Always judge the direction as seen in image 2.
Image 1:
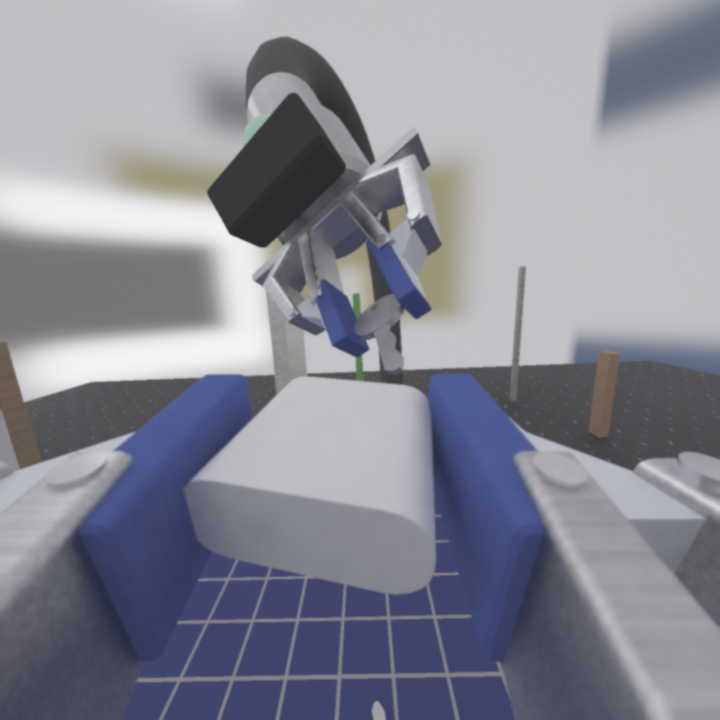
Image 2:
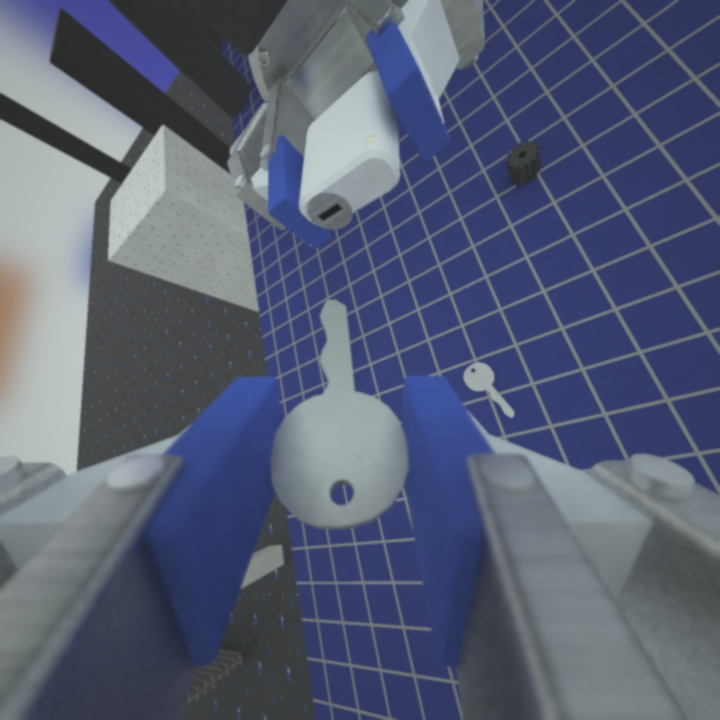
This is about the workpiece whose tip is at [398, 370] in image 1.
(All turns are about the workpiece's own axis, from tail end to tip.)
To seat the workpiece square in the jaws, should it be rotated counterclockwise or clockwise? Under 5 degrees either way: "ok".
ok
